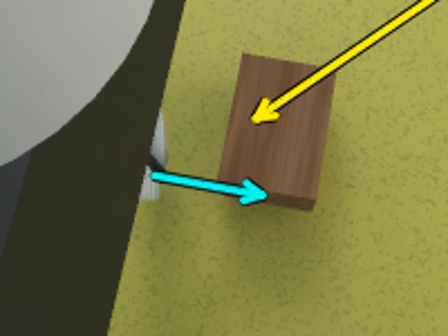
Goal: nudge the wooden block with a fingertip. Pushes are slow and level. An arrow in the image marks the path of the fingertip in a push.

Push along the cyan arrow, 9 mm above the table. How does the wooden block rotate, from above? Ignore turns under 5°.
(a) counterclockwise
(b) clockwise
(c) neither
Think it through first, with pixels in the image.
The push goes from [154, 175] to [262, 195].
In the image, it goes mostly right.
The center of mass is at [278, 135].
The push's line passes below the center of mass.
Pushing right, below the center of mass, turns it counterclockwise.
Answer: a
